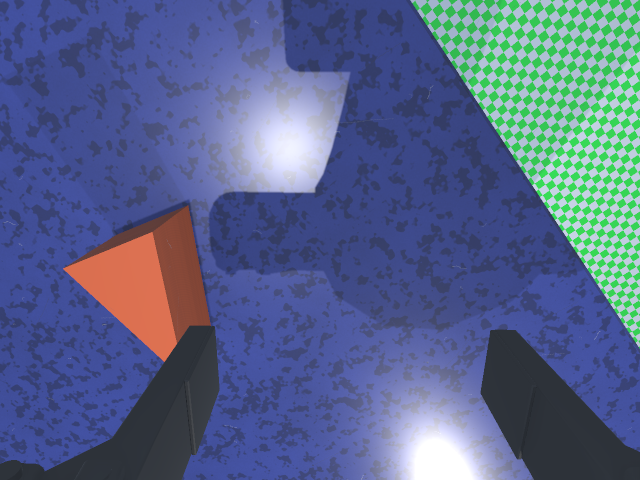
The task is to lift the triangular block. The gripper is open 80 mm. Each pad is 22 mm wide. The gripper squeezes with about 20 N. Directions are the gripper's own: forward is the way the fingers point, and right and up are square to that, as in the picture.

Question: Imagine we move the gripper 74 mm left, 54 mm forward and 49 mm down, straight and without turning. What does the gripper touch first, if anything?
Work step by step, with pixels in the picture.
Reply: Path of the gripper's tip: (351, 360) to (178, 379)
Height above the table: 90 mm to 36 mm
Nothing is in the way.
Answer: Nothing
